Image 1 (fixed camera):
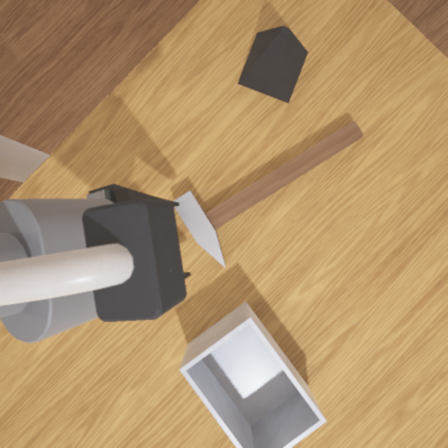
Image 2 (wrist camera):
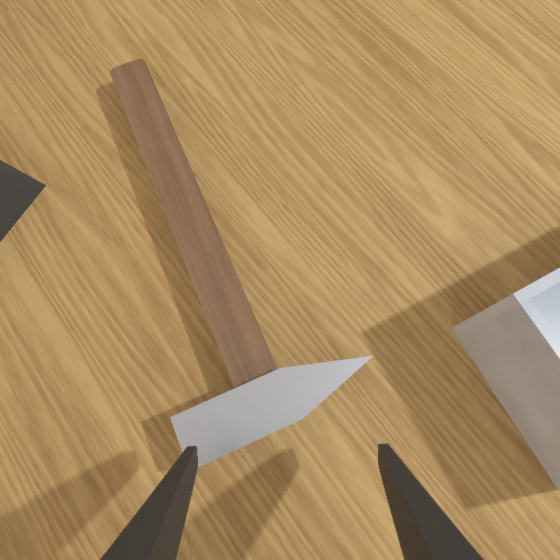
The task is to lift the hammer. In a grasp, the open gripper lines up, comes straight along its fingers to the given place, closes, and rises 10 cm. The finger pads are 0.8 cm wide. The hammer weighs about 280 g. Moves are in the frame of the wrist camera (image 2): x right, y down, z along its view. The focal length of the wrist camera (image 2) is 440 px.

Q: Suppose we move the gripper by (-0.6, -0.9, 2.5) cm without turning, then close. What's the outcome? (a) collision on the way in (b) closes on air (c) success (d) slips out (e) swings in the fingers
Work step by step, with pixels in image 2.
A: Open fingertips: (193, 407) and (348, 405)
Their height above the table: 1.9 cm
Way in: a finger hits the hammer at (191, 420).
Answer: a

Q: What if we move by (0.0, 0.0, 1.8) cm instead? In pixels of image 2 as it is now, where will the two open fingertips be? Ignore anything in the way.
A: (206, 436) and (367, 434)

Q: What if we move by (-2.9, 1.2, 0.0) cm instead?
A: (115, 488) and (295, 485)

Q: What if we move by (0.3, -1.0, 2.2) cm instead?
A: (214, 408) and (372, 406)
